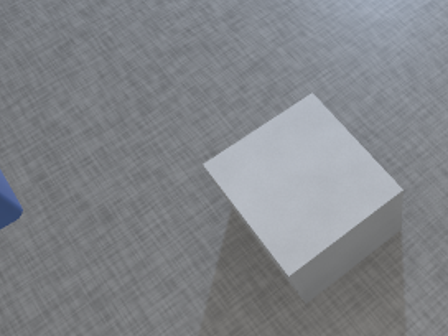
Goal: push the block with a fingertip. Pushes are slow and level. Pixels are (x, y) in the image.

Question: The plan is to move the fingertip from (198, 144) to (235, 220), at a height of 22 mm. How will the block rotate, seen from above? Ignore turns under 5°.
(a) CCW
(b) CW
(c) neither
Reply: a

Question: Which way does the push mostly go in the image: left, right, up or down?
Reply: down
